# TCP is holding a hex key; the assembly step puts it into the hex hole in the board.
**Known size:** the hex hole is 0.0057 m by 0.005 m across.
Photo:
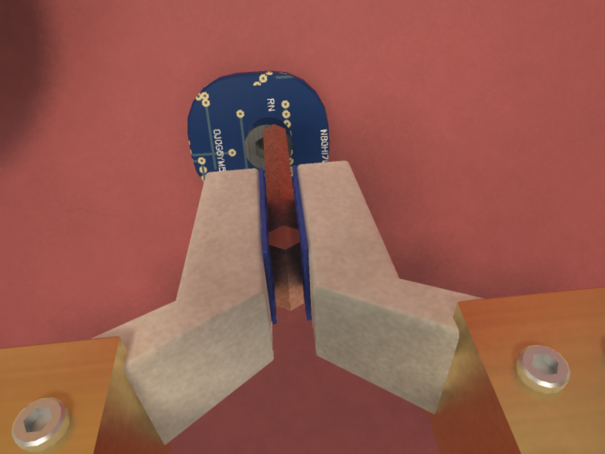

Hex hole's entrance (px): [268, 148]
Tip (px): [274, 134]
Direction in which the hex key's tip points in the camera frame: [-0.10, -0.67, 0.74]
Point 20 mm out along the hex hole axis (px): [262, 181]
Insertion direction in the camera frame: [-0.03, -0.42, 0.91]
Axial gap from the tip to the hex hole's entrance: 5.9 mm
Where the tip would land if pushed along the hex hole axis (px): [275, 127]
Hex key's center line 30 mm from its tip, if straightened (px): [266, 190]
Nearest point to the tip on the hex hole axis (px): [266, 156]
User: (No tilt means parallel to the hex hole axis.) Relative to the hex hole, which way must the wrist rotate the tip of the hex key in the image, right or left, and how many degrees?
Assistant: Right, 4 degrees
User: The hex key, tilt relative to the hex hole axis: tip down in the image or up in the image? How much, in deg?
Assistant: Up, 17°
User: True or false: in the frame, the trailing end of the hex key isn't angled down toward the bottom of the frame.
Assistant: False
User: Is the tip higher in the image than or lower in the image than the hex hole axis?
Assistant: Higher
